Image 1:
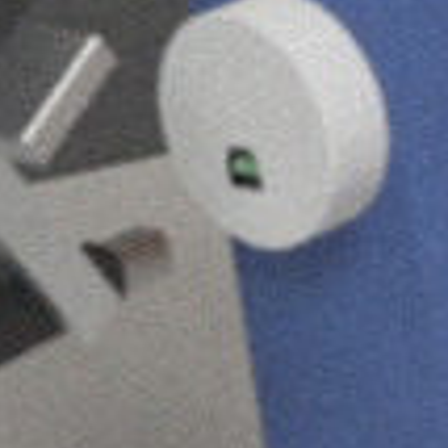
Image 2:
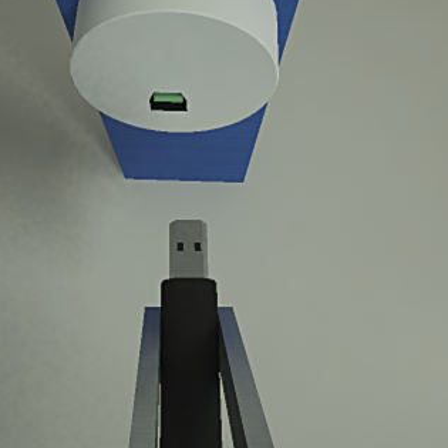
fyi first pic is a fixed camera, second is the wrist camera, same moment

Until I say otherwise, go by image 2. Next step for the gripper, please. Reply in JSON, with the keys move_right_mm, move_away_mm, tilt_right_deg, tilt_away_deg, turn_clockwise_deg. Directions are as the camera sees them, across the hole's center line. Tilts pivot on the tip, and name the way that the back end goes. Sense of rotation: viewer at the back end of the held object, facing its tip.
{"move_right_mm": -5.6, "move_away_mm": -3.9, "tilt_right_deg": -3, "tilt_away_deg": 0, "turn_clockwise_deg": -3}

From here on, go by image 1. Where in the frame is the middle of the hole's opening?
[243, 168]

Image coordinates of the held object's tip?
[154, 247]

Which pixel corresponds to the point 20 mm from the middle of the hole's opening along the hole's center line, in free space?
[159, 206]

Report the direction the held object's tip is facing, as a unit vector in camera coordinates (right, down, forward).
[0.64, -0.27, 0.71]

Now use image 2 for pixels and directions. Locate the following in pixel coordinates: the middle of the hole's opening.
[168, 102]

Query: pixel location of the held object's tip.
[187, 224]

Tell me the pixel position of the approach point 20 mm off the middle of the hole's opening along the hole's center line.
[163, 186]

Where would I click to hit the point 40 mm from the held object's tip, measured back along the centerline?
[190, 435]

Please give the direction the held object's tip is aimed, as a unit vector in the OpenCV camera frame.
[0.00, -0.95, 0.32]

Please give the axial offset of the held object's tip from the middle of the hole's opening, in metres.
0.0269 m

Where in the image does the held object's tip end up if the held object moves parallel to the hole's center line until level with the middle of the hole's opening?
[192, 112]

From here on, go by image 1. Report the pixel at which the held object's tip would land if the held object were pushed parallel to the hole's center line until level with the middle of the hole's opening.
[268, 194]

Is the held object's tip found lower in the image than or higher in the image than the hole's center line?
lower

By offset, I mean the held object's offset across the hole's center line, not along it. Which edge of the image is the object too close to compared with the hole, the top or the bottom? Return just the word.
bottom

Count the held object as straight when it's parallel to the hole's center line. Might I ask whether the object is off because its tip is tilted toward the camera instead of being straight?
No

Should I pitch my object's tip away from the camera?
No.
